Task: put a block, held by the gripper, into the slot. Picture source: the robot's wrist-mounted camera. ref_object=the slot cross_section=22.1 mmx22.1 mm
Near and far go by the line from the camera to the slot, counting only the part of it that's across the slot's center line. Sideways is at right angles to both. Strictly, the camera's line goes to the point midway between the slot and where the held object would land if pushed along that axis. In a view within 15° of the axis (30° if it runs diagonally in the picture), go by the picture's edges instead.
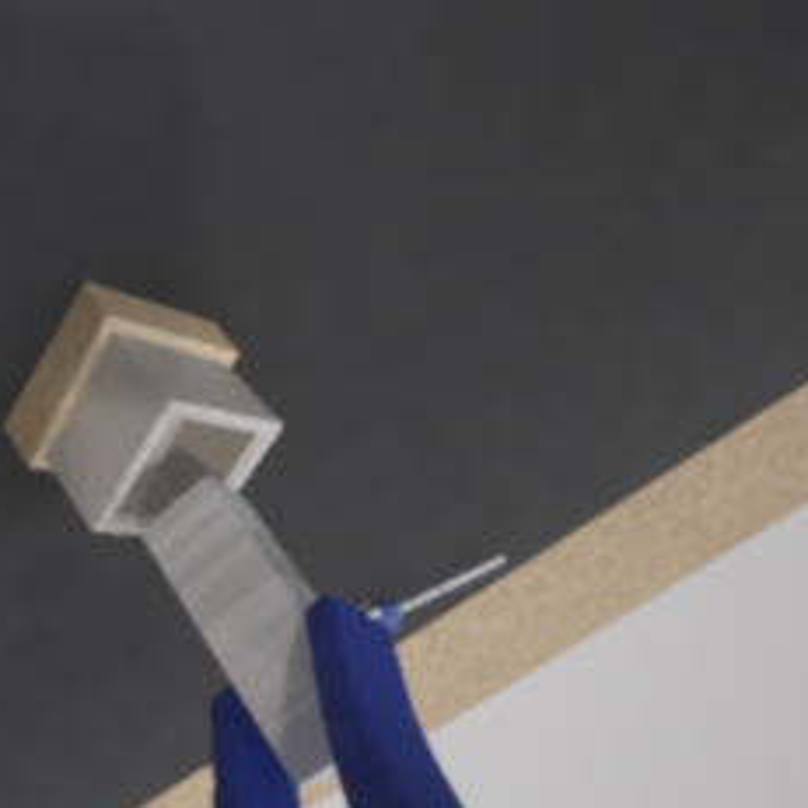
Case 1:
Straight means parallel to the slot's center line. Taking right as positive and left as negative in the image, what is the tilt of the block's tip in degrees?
3°

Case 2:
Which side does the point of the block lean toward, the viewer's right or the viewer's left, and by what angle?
The viewer's right, 3°

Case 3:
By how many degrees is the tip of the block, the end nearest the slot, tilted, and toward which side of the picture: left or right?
3° to the right

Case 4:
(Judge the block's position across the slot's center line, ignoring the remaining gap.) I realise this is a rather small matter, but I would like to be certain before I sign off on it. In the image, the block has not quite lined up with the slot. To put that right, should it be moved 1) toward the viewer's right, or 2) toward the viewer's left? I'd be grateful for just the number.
1

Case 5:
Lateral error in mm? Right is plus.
-4 mm

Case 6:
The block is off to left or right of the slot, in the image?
Left

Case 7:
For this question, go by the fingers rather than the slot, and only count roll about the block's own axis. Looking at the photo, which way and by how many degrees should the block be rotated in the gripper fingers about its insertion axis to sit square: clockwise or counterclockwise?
counterclockwise, 19°

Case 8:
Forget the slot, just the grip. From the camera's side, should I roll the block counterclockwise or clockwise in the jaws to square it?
counterclockwise

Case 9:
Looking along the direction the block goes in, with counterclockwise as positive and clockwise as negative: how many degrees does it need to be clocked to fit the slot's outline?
19°

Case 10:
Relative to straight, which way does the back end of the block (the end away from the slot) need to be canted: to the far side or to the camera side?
Camera side

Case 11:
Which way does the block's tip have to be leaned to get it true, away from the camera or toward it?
Away
